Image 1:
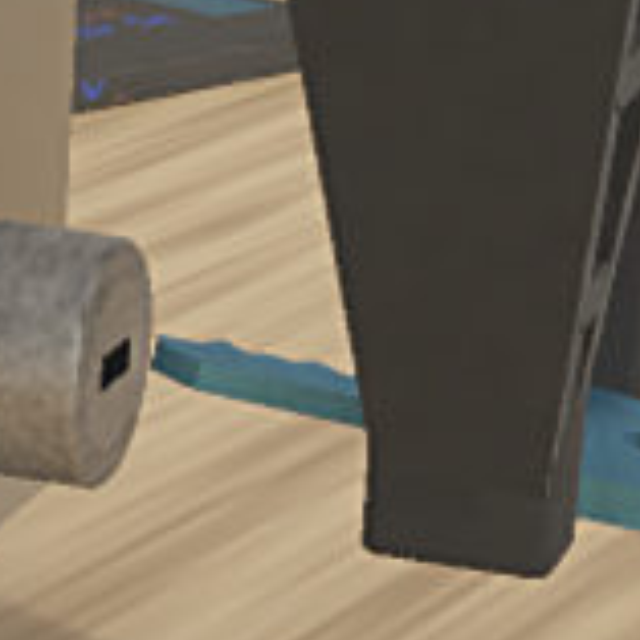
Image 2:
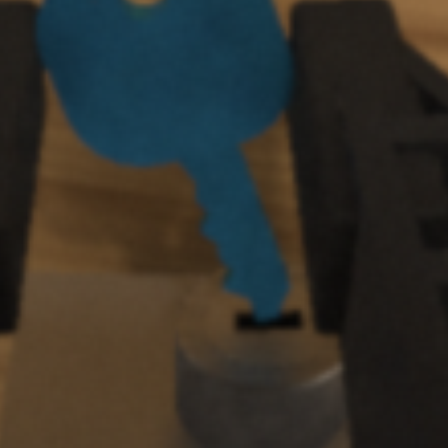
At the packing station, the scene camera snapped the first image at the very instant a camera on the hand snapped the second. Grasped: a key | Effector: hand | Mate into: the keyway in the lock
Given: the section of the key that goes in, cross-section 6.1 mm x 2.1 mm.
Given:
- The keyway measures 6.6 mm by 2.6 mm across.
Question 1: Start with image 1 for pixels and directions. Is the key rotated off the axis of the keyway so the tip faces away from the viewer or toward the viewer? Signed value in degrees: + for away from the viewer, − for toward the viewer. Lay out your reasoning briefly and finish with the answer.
If it were straight, the key would be seen about 74° from end-on
It's seen about 95° from end-on
Its tail end leans 95 - 74 = 21° away from the viewer, so its tip points toward the viewer
Answer: -21
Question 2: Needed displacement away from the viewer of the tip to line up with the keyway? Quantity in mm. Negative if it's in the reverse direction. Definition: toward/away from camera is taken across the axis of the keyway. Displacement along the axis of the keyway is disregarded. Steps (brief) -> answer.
Image 1: tip at (154, 352), keyway at (114, 364)
Image 2: tip at (267, 312), keyway at (268, 321)
Let g be the gap along the axis, d the offset away from image 1's camera, and s the offset downward in image 1
s ≈ -1.2 mm
In image 1 it looks 2.6 mm out along the axis: 0.96 g + 0.29 d = 2.6
In image 2 it looks -0.2 mm across the axis (right is positive): -0.98 d + 0.19 s = -0.2
Solving: g = 2.7 mm, d = 0.0 mm
Answer: 0.0
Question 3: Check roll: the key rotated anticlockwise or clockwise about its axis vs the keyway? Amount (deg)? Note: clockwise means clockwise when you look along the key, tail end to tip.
1° anticlockwise
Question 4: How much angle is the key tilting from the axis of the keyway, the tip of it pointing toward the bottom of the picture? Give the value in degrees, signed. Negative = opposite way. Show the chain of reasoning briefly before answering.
Tip at (154, 352)
30 mm back along its center line: (567, 446)
If it were straight, that would be at (575, 413)
The difference has a component of 33.8 px toward the bottom of the picture
At about 14.5 px/mm, that's 33.8 / 14.5 = 2.3 mm
Its tail end leans asin(2.3 / 30) = 4° that way, so its tip points toward the top of the picture
Answer: -4
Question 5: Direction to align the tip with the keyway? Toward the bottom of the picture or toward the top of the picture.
down
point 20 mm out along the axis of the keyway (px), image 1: (391, 404)
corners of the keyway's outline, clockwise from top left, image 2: (233, 311), (301, 310), (303, 330), (234, 331)
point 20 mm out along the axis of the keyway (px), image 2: (280, 173)
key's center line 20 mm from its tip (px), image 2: (201, 144)
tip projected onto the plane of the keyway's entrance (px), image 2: (266, 330)
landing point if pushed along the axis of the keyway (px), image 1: (117, 346)
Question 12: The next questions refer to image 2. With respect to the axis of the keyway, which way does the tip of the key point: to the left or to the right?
right
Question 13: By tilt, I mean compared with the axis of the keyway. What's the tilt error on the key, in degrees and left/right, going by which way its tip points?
20° right
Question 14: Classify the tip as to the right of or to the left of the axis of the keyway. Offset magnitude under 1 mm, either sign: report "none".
none
